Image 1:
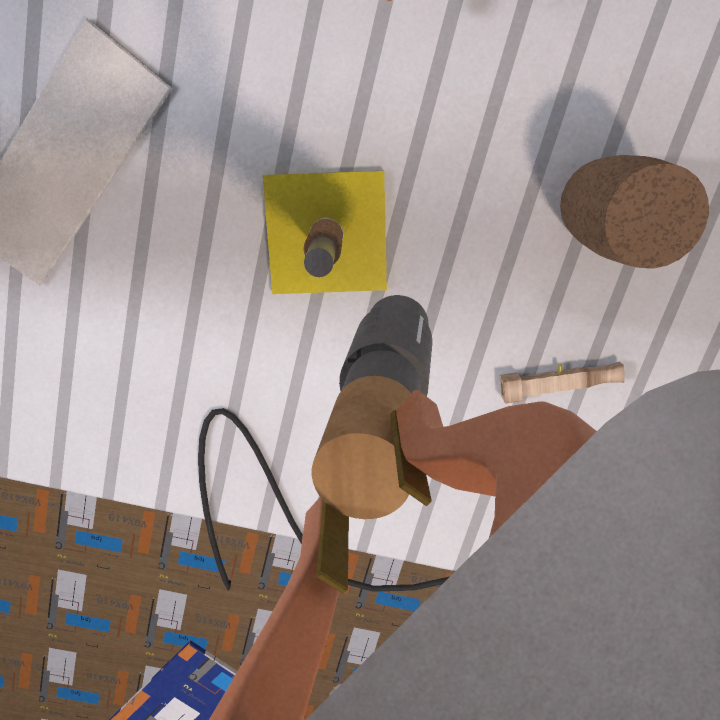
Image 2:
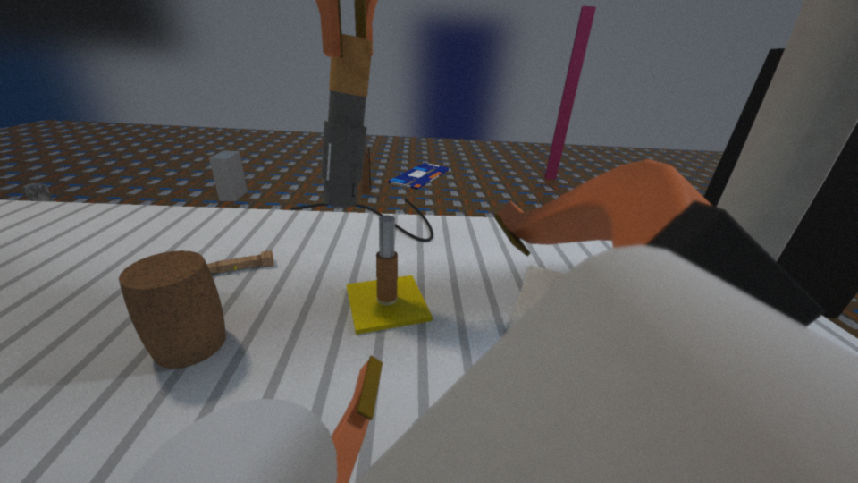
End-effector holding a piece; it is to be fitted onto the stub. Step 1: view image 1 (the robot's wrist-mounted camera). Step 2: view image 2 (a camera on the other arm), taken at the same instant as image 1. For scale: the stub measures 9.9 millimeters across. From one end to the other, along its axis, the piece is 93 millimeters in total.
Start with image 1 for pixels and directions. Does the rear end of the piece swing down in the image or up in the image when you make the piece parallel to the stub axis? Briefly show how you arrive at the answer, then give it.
Leading end at [397, 324]
50 mm back along its center line: [382, 388]
If it were straight, that would be at [409, 376]
The difference has a component of 12.1 px down in the image
At about 3.45 px/mm, that's 12.1 / 3.45 = 3.5 mm
Its rear end leans asin(3.5 / 50) = 4° that way, so its leading end points up in the image
So: Up
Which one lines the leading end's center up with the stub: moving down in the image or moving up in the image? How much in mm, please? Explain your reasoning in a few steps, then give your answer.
Leading end at [397, 324], stub at [318, 262]
Gap along the axis ≈ 4.1 mm
Pushed straight on, it lands at [397, 320]
Its miss has a component of 58.0 px down in the image
Scale that way ≈ 2.86 px/mm
Offset = 58.0 / 2.86 = 20.3 mm
So: 20.3 mm up
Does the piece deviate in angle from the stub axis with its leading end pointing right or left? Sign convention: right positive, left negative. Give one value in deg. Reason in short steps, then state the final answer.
Leading end at [397, 324]
50 mm back along its center line: [382, 388]
If it were straight, that would be at [409, 376]
The difference has a component of 26.4 px left
At about 3.7 px/mm, that's 26.4 / 3.7 = 7.1 mm
Its rear end leans asin(7.1 / 50) = 8° that way, so its leading end points right
So: 8
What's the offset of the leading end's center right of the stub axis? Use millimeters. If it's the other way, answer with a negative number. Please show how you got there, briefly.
Leading end at [397, 324], stub at [318, 262]
Gap along the axis ≈ 4.1 mm
Pushed straight on, it lands at [397, 320]
Its miss has a component of 78.4 px right
Scale that way ≈ 2.92 px/mm
Offset = 78.4 / 2.92 = 26.8 mm
So: 26.8
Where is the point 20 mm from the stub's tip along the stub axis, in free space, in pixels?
[315, 275]
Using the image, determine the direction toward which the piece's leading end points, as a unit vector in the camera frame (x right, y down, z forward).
[0.14, -0.40, 0.91]
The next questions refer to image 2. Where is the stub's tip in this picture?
[386, 218]
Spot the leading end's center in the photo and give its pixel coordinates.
[339, 202]
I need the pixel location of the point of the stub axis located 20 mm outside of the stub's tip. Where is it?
[386, 187]
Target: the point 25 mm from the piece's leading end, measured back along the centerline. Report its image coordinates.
[342, 163]
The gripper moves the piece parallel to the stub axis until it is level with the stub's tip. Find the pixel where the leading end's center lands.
[340, 208]
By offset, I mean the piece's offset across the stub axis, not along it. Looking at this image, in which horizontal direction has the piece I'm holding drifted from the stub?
To the left.
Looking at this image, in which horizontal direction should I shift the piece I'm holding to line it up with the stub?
To the right.
